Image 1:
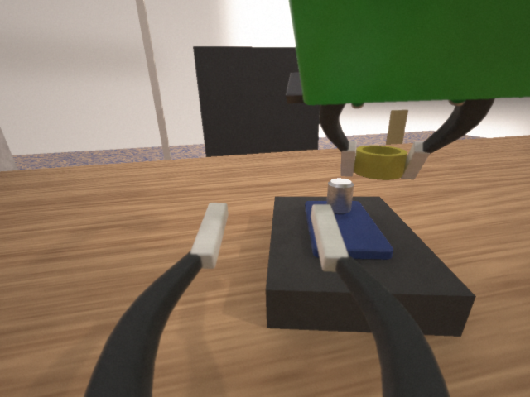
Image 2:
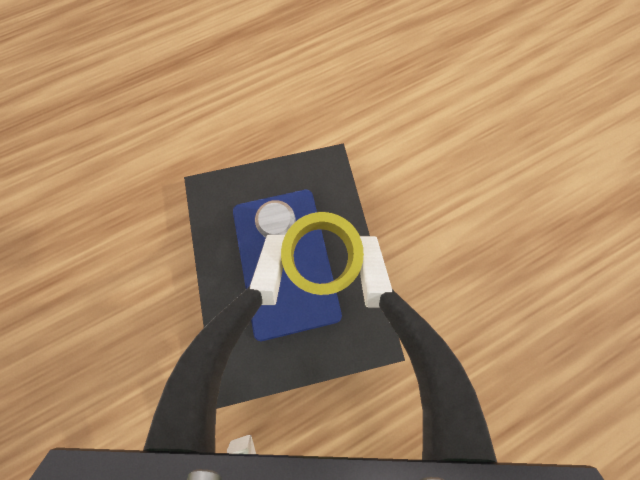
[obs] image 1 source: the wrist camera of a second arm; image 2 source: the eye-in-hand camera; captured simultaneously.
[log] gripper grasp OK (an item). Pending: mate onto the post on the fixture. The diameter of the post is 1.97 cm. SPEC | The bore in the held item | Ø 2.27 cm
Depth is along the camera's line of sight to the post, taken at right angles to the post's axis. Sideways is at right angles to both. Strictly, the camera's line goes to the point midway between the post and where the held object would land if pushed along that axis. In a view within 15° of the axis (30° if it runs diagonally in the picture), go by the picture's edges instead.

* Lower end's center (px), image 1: [377, 172]
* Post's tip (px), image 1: [340, 181]
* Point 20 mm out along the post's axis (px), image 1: [343, 156]
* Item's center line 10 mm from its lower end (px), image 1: [379, 157]
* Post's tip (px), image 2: [274, 218]
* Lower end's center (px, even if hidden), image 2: [320, 256]
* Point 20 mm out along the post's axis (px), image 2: [266, 205]
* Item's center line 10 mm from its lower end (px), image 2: [321, 253]
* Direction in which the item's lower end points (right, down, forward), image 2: [-0.02, 0.19, 0.98]
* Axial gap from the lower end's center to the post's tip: 14.1 mm
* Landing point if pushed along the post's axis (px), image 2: [320, 259]
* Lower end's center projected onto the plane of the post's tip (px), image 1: [374, 192]

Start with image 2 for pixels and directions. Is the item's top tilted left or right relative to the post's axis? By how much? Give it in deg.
1 deg right

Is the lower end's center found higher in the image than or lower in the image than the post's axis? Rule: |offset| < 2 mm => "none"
Lower

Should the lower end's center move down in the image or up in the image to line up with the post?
Up

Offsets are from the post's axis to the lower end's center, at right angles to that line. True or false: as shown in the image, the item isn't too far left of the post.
True

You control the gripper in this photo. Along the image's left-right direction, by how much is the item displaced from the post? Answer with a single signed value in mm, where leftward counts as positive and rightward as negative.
-22.4 mm
